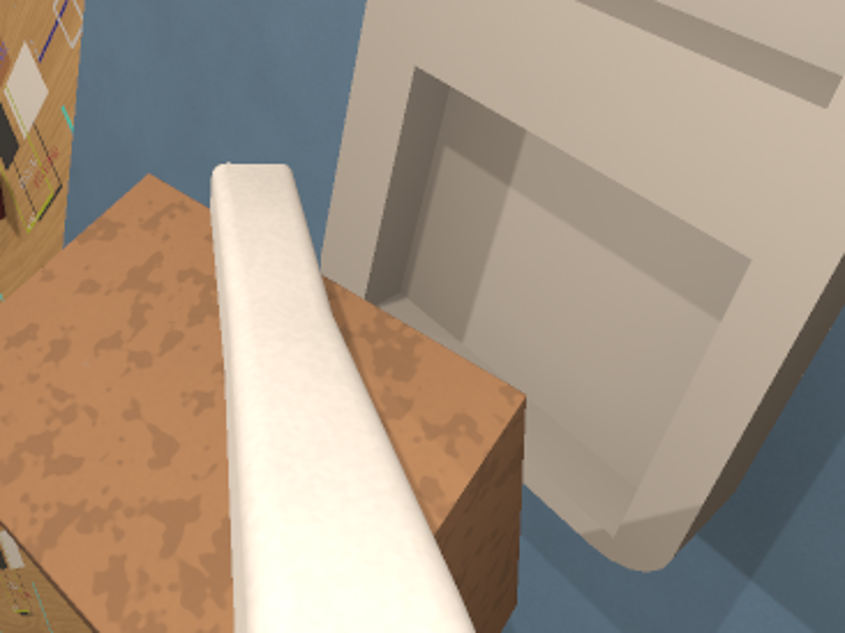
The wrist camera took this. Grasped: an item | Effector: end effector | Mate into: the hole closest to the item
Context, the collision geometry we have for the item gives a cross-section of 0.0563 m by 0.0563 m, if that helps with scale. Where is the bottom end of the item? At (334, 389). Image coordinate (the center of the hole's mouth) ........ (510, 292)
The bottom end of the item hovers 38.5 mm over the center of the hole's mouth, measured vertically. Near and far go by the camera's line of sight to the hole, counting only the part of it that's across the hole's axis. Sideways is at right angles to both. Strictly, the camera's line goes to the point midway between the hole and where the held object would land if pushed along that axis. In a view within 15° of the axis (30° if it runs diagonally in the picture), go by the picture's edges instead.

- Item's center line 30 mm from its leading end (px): (186, 572)
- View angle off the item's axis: 71 deg
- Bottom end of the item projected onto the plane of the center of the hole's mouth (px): (504, 288)
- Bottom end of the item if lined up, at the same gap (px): (340, 395)
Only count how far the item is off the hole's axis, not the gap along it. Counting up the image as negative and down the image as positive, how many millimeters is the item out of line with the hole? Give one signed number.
-1 mm
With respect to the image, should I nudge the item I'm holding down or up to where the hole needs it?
down
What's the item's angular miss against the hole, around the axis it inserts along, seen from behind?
3 degrees counterclockwise
